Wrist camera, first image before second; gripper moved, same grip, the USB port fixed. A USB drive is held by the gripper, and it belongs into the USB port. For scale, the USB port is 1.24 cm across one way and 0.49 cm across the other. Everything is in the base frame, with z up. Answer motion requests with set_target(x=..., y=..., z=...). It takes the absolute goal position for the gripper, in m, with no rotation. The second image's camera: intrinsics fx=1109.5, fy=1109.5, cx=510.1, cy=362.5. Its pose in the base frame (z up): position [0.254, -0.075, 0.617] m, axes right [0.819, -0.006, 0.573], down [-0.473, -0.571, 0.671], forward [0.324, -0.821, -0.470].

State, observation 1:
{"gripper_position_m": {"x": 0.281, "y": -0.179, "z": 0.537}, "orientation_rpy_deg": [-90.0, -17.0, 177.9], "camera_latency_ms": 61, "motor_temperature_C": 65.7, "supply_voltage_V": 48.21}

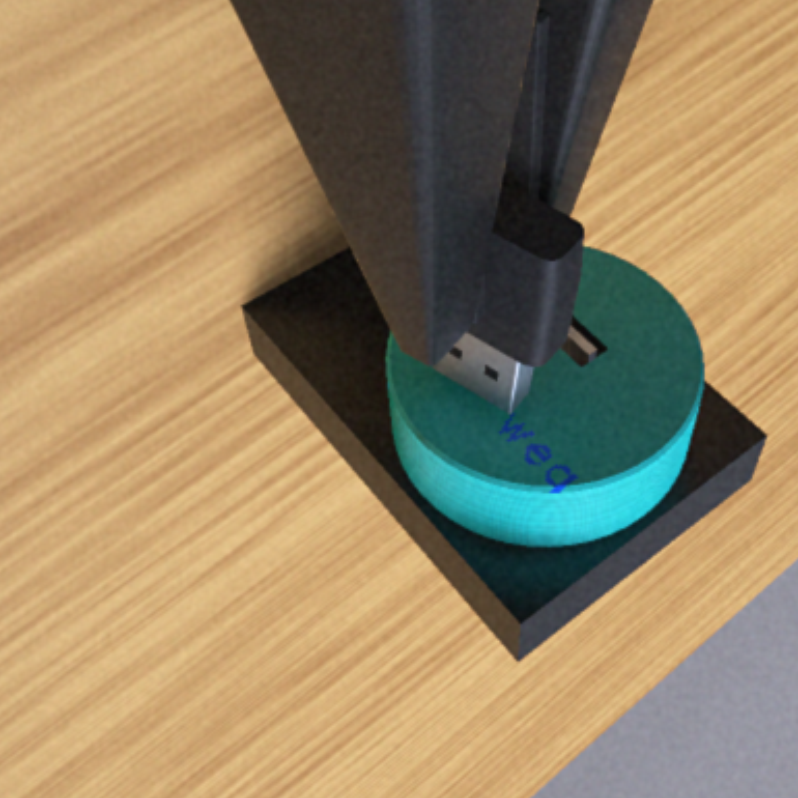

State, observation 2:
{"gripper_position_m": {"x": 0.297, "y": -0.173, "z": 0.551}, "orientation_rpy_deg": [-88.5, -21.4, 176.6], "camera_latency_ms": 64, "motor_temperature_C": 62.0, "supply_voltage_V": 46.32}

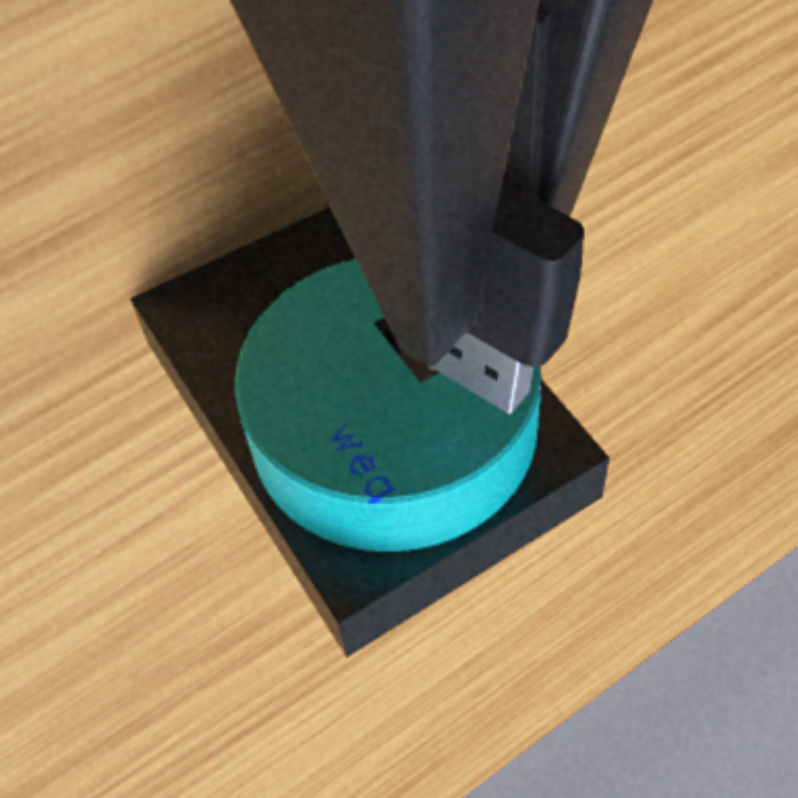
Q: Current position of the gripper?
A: {"x": 0.297, "y": -0.173, "z": 0.551}

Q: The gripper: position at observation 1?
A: {"x": 0.281, "y": -0.179, "z": 0.537}

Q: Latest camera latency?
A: 64 ms
